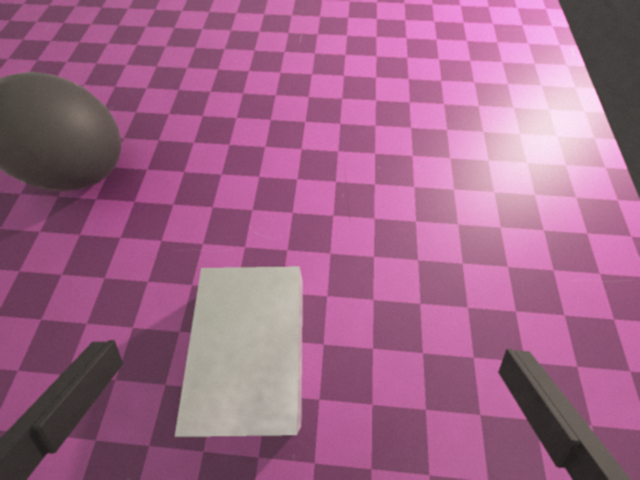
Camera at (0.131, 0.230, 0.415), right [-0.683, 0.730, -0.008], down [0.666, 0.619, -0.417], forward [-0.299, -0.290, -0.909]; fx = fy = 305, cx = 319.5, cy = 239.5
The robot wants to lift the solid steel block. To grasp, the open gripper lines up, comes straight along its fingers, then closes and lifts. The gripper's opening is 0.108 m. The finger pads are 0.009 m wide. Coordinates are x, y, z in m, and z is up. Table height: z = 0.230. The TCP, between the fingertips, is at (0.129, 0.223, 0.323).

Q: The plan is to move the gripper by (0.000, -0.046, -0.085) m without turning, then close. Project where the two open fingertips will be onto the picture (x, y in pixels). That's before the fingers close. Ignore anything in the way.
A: (164, 306) and (350, 310)

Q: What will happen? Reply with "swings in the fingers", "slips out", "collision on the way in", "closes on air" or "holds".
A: holds

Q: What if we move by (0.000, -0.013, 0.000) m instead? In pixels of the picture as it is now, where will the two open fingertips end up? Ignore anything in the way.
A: (96, 319) and (461, 327)

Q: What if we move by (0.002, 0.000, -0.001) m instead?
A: (115, 358) and (494, 366)

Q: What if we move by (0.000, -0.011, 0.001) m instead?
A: (97, 323) and (467, 330)

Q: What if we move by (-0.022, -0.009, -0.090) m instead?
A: (237, 324) and (423, 328)
